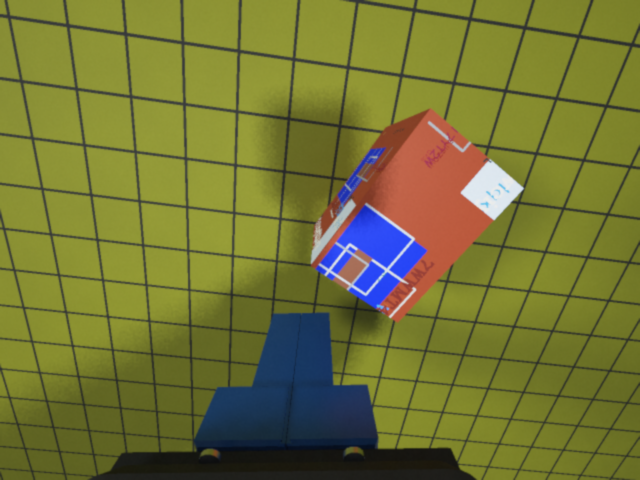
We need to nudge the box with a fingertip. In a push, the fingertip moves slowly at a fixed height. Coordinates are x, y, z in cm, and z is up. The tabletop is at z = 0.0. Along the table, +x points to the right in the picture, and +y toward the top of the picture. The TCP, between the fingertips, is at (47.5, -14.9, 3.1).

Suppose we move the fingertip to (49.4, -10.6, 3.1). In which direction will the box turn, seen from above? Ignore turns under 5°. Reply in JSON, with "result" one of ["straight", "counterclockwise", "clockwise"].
{"result": "clockwise"}

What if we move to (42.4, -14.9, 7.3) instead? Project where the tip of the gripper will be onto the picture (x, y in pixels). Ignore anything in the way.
(142, 402)

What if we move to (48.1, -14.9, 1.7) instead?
(314, 309)

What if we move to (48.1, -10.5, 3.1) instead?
(313, 241)

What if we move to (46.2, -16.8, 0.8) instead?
(283, 329)

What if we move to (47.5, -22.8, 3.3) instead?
(304, 445)

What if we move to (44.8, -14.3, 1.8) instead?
(251, 301)

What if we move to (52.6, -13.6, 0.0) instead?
(391, 274)

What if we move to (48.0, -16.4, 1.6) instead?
(313, 332)
